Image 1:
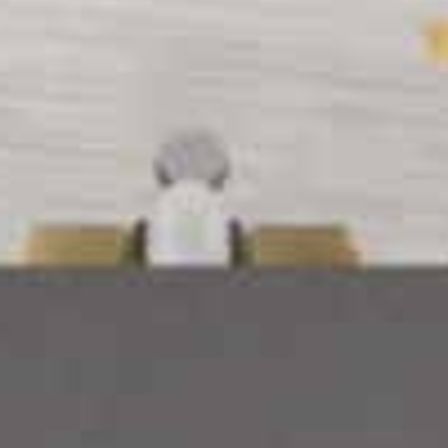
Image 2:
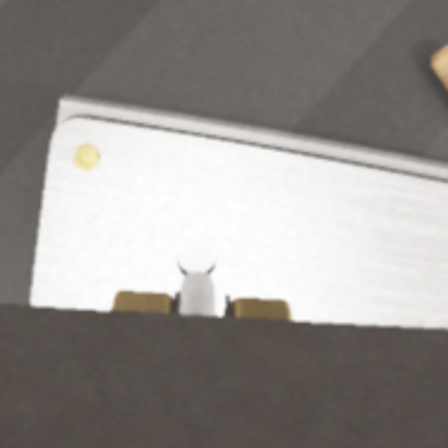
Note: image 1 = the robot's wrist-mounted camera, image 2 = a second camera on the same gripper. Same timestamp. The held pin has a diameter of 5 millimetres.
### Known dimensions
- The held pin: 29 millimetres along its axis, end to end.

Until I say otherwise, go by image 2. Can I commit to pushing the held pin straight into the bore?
Yes. It's lined up and straight, so slide it straight in.
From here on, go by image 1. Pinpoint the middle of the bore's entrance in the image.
(192, 166)
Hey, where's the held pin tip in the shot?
(190, 213)
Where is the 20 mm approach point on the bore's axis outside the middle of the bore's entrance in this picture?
(192, 257)
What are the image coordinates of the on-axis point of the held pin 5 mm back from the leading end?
(189, 237)
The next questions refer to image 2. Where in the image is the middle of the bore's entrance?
(196, 261)
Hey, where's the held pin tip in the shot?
(197, 287)
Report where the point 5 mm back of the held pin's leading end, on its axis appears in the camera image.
(197, 300)
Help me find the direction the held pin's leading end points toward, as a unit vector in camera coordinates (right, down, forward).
[-0.01, -0.34, 0.94]
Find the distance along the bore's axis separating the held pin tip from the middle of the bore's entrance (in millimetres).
11.1
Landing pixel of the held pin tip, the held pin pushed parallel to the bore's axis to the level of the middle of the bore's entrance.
(197, 262)
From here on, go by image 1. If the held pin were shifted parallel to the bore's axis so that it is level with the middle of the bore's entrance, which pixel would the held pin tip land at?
(190, 166)
